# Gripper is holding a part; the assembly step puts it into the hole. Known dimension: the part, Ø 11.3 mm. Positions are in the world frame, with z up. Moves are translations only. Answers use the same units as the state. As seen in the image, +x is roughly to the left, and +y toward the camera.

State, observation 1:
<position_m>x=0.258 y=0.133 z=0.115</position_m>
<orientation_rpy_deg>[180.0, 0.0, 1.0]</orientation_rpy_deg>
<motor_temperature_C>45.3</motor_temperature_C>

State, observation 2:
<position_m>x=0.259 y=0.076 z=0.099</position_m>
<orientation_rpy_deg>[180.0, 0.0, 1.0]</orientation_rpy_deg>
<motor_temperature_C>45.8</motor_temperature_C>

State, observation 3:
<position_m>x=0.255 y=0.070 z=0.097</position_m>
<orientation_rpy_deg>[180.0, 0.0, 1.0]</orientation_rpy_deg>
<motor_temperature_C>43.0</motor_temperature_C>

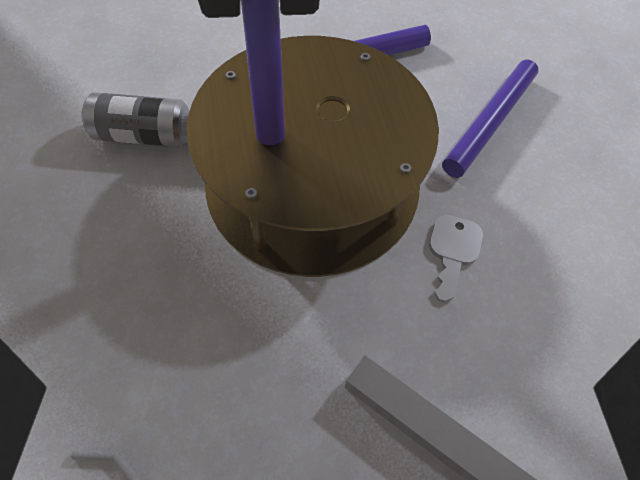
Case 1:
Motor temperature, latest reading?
43.0 C
